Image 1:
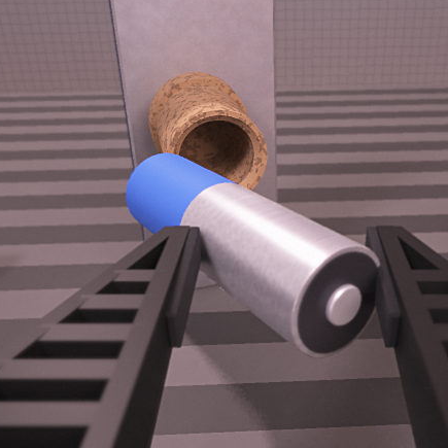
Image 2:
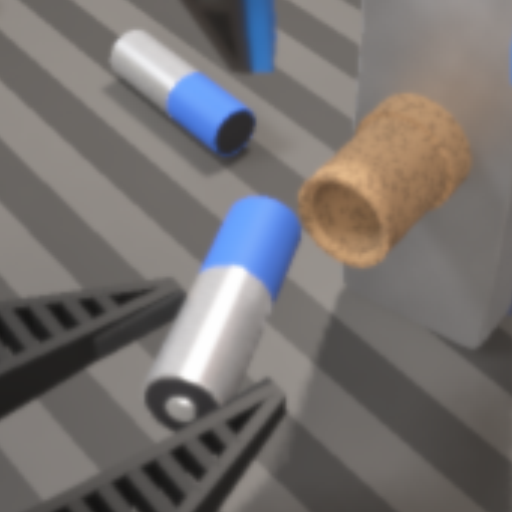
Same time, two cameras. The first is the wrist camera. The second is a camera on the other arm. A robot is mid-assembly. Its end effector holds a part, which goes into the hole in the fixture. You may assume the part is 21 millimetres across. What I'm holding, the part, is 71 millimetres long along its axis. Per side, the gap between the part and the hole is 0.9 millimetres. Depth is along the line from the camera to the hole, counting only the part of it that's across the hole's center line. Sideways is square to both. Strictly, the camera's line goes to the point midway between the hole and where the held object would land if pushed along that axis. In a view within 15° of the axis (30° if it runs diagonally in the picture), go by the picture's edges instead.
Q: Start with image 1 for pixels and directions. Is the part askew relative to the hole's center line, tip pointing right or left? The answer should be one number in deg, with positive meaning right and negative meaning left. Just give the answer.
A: -20.2
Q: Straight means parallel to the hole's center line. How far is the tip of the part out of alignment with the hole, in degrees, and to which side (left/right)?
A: 20.2 degrees, left
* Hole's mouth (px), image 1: (218, 159)
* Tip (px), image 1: (163, 191)
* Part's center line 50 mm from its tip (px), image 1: (272, 260)
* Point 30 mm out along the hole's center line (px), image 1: (241, 201)
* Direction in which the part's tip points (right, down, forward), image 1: [-0.60, -0.30, 0.74]
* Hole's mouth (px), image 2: (342, 222)
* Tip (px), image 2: (264, 226)
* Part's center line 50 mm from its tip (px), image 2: (208, 349)
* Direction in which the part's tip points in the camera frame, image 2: [0.27, -0.53, 0.80]
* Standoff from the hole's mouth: 11.9 mm
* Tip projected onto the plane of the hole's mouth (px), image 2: (289, 203)
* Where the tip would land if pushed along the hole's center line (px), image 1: (159, 174)
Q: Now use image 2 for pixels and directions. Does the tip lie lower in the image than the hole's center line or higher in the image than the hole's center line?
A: Higher
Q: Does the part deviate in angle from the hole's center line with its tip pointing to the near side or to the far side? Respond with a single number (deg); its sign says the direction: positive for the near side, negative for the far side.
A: -13.5
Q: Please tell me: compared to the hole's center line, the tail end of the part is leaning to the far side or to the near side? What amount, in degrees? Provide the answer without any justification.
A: Near side, 13.5 degrees
